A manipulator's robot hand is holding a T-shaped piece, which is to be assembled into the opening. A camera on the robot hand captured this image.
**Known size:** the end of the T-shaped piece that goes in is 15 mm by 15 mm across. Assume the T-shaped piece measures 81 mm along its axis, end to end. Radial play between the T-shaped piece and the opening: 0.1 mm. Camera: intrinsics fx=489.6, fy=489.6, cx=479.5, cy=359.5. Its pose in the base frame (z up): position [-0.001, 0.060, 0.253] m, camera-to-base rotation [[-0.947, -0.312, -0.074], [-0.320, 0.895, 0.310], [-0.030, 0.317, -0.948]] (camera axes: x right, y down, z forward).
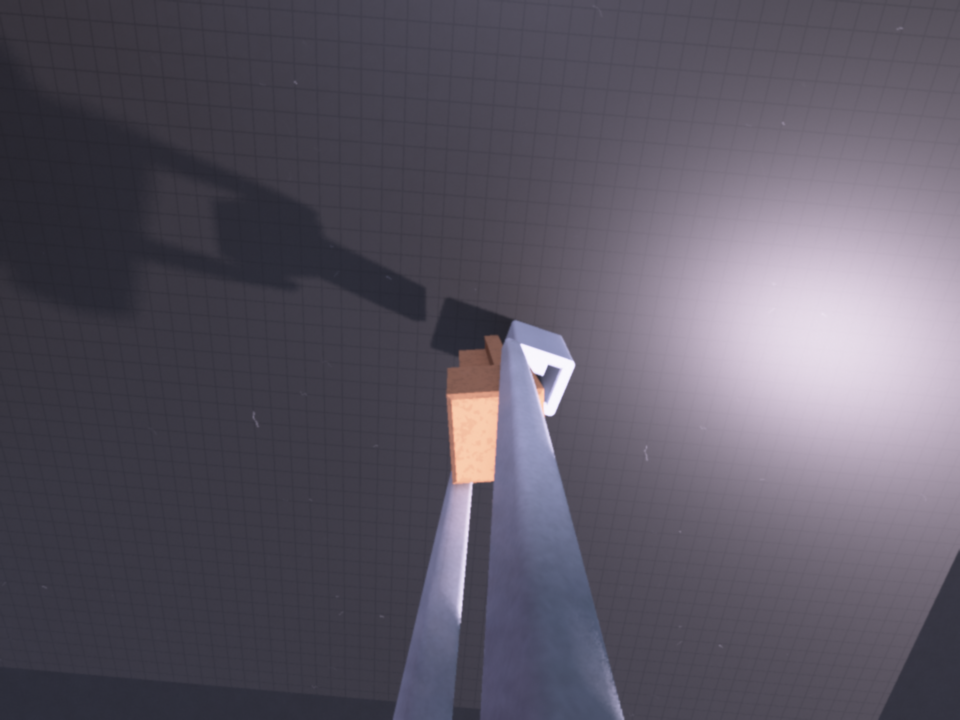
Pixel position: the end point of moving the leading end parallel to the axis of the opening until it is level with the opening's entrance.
x=479, y=353

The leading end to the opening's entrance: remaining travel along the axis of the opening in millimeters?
2.9 mm

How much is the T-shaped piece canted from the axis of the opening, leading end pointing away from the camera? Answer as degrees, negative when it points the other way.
+5

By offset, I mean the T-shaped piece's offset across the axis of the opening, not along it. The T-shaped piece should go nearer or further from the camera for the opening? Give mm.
Further, 12.6 mm.

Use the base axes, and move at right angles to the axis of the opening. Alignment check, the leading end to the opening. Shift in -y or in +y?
+y

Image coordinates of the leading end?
x=478, y=355

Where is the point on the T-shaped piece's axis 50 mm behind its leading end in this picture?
x=488, y=395

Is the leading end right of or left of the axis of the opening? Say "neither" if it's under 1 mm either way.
Left

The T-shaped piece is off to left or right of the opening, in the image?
Left

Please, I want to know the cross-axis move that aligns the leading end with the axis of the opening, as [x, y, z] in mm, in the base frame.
[-24.1, 3.3, 0.0]

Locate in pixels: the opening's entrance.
x=535, y=380

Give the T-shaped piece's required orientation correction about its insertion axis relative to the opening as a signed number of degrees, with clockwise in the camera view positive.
21°

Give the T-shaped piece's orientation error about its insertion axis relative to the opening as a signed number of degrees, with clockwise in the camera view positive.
-21°

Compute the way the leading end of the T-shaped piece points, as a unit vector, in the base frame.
[0.05, 0.11, -0.99]

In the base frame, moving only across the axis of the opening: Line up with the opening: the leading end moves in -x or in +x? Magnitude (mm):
-x, 24.1 mm

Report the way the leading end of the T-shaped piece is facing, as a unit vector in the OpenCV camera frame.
[-0.05, -0.23, 0.97]
